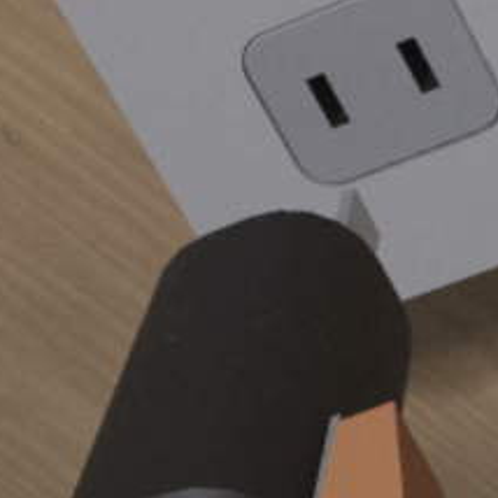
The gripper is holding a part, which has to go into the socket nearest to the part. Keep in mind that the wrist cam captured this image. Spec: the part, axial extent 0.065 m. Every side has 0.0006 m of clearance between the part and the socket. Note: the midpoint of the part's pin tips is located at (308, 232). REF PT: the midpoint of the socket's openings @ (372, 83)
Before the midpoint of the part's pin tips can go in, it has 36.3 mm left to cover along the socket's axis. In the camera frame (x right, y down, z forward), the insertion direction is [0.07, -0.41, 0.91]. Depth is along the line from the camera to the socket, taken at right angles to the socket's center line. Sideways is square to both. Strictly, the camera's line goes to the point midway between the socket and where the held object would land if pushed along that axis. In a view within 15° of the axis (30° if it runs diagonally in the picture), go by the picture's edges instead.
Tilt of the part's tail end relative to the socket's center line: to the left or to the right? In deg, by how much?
right, 3°
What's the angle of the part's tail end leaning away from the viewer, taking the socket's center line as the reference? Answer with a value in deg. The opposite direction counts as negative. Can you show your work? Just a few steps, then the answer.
If it were straight, the part would be seen about 32° from end-on
It's seen about 30° from end-on
Its tail end leans 32 - 30 = 2° toward the viewer, so its leading end points away from the viewer
Answer: -2
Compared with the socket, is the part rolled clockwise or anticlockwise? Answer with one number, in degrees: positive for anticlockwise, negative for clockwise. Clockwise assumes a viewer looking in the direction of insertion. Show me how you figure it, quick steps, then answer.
Across its leading end, its midline runs from (250, 254) to (368, 209)
Matched to the socket, that would run from (251, 255) to (367, 208)
So it's rolled about 1° clockwise
Answer: -1
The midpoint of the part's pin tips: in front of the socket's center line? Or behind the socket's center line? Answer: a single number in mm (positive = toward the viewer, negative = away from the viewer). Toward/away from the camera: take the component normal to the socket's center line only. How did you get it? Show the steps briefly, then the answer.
Leading end at (308, 232), socket at (372, 83)
Gap along the axis ≈ 36.3 mm
Pushed straight in, it lands at (364, 84)
Its miss has a component of 3.5 px away from the viewer
Scale that way ≈ 7.11 px/mm
Offset = 3.5 / 7.11 = 0.5 mm
Answer: -0.5
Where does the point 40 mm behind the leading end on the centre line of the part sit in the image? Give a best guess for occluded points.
(250, 446)
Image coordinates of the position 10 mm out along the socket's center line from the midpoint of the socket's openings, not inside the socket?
(359, 120)
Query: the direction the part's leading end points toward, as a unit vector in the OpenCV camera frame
[0.01, -0.39, 0.92]
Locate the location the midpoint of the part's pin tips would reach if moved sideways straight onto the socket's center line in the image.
(318, 231)
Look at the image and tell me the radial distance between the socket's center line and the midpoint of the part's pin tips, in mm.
1.1 mm
